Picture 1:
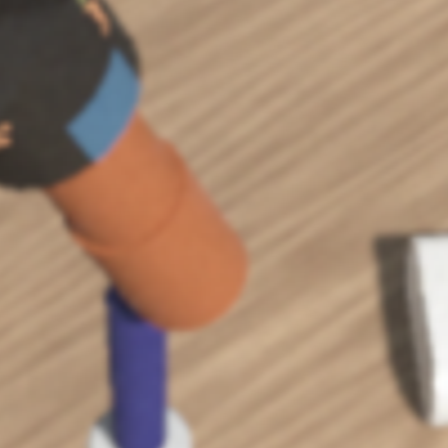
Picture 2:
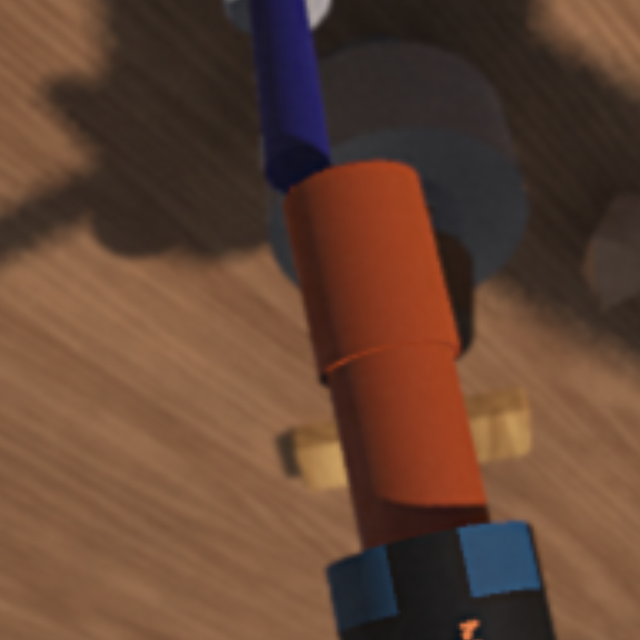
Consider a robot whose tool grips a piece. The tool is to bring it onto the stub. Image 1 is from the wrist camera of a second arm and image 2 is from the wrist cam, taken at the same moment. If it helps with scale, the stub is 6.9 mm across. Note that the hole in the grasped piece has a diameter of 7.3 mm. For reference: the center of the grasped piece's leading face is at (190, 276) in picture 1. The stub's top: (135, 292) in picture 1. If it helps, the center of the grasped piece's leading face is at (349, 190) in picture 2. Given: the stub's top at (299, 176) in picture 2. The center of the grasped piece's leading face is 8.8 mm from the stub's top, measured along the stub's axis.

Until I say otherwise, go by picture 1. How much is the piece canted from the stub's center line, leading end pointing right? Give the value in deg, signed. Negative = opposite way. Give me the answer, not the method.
22
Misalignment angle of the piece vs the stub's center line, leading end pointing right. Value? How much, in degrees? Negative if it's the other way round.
22
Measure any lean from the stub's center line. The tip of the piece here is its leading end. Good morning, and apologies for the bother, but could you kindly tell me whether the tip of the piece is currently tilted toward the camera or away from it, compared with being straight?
Away
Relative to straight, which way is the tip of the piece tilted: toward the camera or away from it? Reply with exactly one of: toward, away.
away
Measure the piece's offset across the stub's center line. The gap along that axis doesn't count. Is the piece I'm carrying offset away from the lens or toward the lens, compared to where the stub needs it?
It's offset toward the lens.
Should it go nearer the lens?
No
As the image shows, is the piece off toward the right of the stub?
Yes
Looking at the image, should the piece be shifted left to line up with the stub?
Yes
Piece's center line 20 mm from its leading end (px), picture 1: (112, 179)
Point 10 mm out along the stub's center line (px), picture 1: (133, 236)
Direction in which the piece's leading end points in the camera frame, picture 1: [0.39, 0.29, 0.87]
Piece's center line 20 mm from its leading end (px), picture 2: (395, 392)
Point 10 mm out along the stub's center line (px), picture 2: (307, 246)
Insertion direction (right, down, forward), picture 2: [-0.02, -0.72, 0.69]
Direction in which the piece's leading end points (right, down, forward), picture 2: [-0.16, -0.91, 0.37]
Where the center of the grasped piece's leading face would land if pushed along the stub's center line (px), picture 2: (339, 129)
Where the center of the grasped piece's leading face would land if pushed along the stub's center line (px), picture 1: (189, 325)
